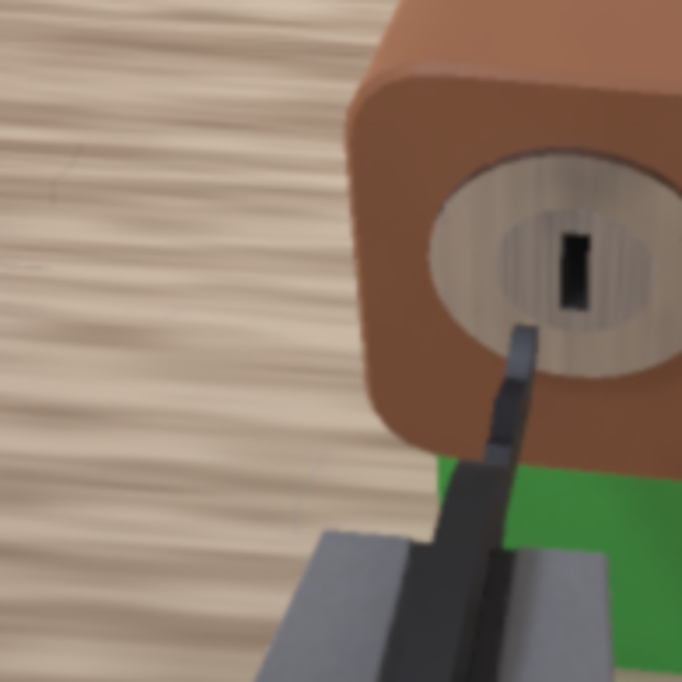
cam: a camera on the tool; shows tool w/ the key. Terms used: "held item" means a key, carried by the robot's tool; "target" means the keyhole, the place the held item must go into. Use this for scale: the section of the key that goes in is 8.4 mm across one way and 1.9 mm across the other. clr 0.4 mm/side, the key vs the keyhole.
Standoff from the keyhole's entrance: 8 mm
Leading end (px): (527, 336)
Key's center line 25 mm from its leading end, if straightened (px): (461, 636)
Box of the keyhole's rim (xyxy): [559, 231, 590, 311]
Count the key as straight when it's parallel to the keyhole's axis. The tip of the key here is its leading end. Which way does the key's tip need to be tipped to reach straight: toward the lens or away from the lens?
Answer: Toward the lens, by 3.8°.
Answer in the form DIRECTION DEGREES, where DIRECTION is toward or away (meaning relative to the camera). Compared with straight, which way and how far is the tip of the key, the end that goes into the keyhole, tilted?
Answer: away 3.8
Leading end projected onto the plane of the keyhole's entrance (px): (542, 269)
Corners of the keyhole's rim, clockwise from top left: (560, 231), (590, 234), (588, 311), (559, 308)
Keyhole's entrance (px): (574, 272)
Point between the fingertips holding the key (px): (463, 592)
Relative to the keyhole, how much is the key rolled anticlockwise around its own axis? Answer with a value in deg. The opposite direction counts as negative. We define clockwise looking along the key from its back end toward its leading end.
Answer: -2.0
